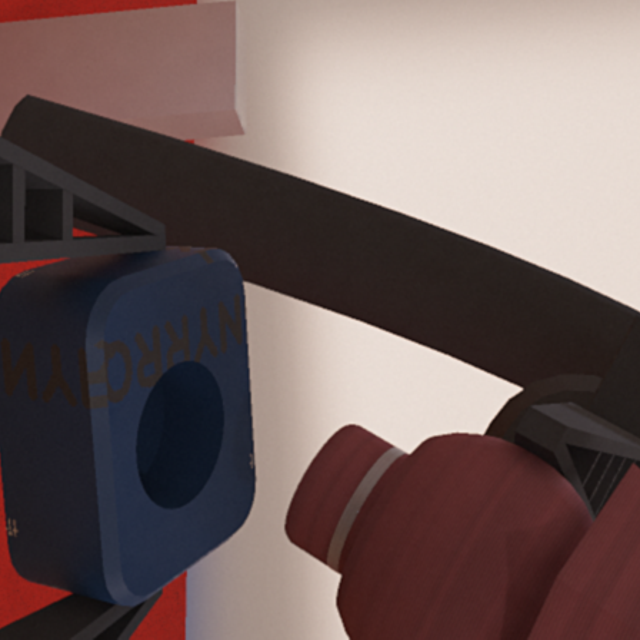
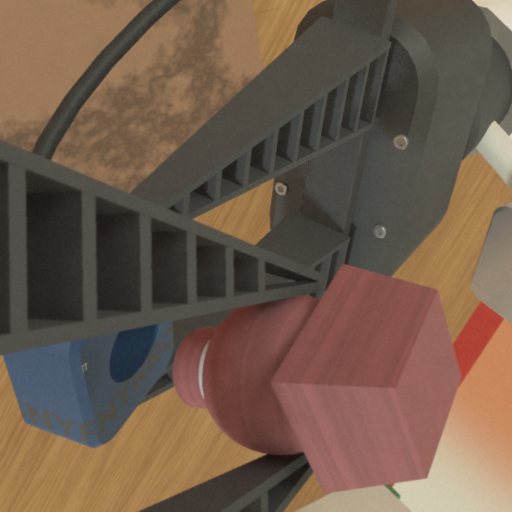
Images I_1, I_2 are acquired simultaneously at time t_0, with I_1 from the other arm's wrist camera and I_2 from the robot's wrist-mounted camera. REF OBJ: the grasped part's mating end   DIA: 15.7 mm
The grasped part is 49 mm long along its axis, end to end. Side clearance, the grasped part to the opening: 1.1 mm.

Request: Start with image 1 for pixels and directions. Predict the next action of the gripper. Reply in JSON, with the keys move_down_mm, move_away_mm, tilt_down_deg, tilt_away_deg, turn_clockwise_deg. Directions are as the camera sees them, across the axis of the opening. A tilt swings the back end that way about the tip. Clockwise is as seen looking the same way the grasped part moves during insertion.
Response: {"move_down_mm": -2.7, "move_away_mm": -5.8, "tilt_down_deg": -21, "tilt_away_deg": -11, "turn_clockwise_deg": 0}
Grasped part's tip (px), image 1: [321, 480]
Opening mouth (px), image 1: [182, 434]
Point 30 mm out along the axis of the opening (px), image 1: [406, 469]
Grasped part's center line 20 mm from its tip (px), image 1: [469, 571]
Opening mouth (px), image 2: [136, 341]
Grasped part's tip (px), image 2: [198, 366]
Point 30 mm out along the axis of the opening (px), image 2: [269, 387]
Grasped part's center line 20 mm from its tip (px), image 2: [286, 372]
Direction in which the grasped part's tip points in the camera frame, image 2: [-0.94, 0.01, 0.34]
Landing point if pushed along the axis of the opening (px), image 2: [121, 339]
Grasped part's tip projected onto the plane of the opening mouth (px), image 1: [204, 460]
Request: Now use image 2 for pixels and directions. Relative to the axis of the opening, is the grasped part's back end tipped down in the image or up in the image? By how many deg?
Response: 12° up
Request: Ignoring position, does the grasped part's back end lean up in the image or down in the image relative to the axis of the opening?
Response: Up
